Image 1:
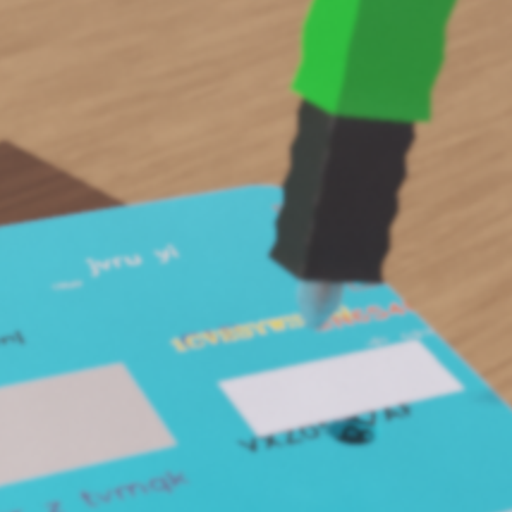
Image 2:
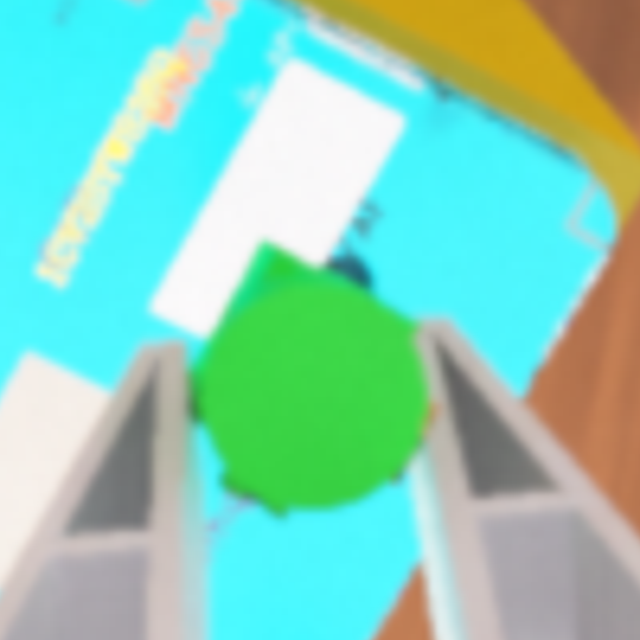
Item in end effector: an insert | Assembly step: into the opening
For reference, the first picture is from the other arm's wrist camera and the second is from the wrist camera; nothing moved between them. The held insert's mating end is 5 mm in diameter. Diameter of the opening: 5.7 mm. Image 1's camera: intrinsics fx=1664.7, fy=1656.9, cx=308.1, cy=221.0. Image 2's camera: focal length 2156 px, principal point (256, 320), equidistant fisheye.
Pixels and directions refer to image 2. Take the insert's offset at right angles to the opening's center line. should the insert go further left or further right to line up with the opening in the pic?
further right
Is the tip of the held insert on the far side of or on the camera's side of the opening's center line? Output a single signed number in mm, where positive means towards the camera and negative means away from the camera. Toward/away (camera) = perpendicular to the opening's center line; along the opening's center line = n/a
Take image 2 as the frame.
1.4
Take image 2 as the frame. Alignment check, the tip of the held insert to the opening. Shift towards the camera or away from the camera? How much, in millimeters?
1.4 mm away
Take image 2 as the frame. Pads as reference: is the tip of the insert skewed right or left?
Left
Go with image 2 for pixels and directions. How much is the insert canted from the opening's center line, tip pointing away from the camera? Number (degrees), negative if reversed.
15
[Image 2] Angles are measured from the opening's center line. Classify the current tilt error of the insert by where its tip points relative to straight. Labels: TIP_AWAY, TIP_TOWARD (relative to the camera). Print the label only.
TIP_AWAY
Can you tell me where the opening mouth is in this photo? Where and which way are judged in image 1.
(353, 429)
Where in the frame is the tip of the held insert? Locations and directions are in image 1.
(313, 326)
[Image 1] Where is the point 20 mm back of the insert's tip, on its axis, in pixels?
(349, 155)
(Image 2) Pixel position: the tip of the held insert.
(276, 319)
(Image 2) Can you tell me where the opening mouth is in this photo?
(344, 284)
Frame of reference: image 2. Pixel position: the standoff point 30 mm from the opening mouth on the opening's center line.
(368, 401)
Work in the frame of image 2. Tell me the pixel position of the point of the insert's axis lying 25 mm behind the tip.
(285, 338)
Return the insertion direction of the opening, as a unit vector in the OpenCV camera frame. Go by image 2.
[-0.02, -0.32, 0.95]
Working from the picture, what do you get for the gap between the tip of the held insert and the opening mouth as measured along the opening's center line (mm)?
10.9
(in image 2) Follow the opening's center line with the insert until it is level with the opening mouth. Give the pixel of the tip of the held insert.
(272, 280)
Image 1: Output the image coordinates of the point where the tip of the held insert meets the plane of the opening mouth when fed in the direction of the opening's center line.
(308, 407)
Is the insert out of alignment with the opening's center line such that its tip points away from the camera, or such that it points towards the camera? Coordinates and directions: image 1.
Towards
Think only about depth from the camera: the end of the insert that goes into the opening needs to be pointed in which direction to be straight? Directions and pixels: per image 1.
Away from the camera
